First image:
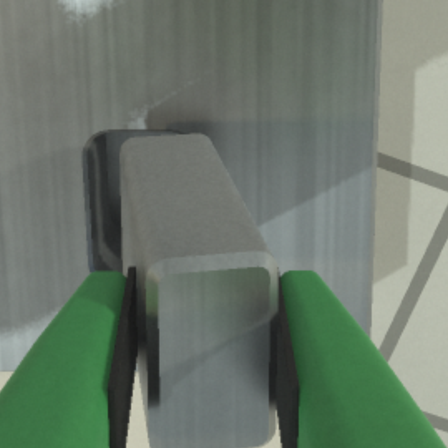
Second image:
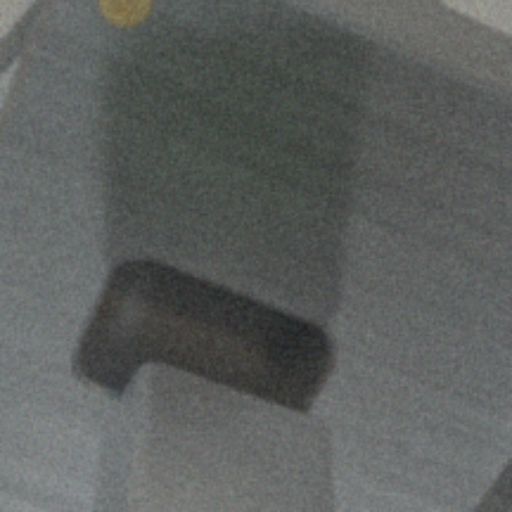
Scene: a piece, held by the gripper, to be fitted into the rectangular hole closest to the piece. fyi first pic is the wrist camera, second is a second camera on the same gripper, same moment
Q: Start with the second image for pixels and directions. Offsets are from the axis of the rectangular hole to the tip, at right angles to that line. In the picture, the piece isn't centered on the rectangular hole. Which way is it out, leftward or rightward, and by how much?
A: Rightward, 1.2 mm
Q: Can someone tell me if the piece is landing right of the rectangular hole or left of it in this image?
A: It's landing right of it.
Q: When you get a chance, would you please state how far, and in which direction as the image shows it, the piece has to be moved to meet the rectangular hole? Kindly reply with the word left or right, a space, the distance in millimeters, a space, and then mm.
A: left 1.2 mm
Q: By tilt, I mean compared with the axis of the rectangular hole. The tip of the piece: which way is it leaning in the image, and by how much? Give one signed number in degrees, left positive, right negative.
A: -2°
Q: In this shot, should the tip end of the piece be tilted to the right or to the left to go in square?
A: It should be tilted to the left.
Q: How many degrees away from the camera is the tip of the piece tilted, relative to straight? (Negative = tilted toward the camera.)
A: -12°
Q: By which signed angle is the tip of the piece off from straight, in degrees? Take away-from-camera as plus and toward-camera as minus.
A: -12°
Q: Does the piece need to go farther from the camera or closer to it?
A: Closer to the camera, by 4.3 mm.
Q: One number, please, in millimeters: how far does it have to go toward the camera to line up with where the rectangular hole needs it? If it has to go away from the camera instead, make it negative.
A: +4.3 mm
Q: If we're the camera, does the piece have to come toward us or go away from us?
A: toward us
